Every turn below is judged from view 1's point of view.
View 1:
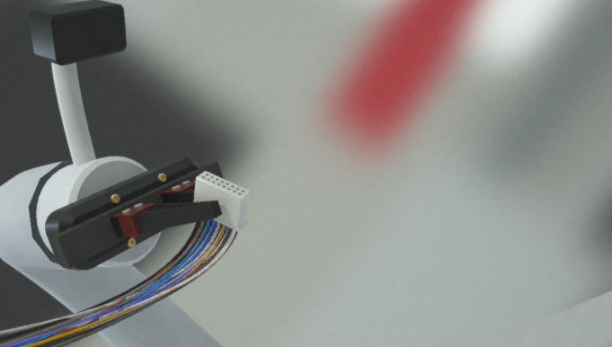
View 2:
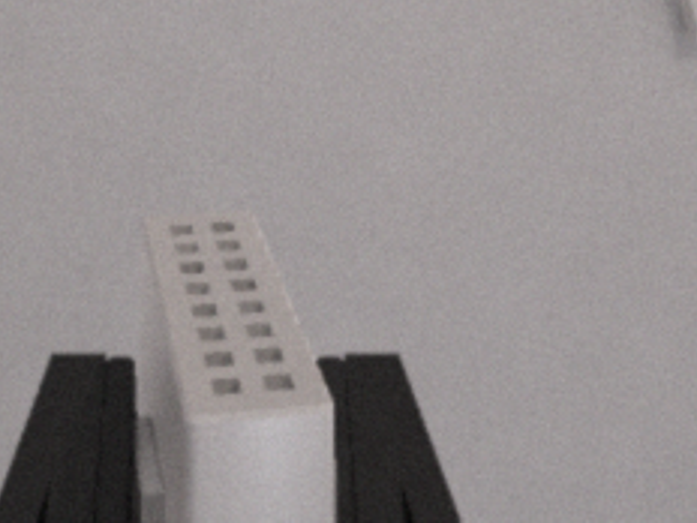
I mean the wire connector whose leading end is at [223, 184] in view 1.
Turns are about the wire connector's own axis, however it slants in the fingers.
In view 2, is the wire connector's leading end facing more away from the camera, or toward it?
Toward
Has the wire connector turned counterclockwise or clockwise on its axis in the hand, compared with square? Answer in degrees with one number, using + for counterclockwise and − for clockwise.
9
